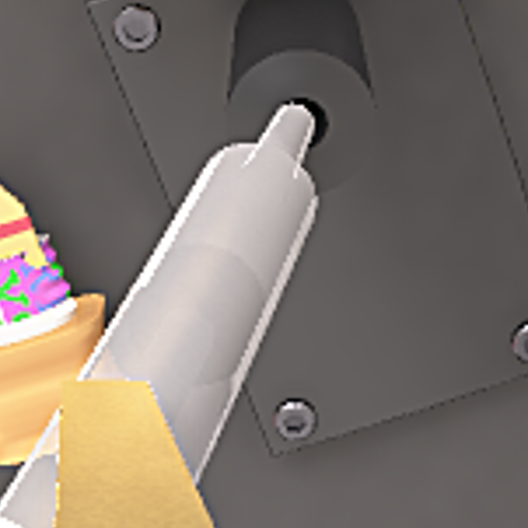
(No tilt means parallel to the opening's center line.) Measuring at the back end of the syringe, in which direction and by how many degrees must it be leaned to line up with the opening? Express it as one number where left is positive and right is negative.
-12°
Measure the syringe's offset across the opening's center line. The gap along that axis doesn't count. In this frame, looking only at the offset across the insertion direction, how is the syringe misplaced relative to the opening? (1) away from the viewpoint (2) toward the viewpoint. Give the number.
2
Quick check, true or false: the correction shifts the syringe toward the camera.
False
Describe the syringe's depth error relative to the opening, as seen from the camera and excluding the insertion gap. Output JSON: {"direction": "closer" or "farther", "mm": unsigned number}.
{"direction": "closer", "mm": 1.1}
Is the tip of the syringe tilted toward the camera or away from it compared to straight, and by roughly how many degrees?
Toward the camera, 5°
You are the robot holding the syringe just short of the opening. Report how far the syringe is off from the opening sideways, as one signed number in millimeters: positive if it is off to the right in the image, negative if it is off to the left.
-0.7 mm
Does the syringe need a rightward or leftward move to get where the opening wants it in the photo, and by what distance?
Rightward, 0.7 mm
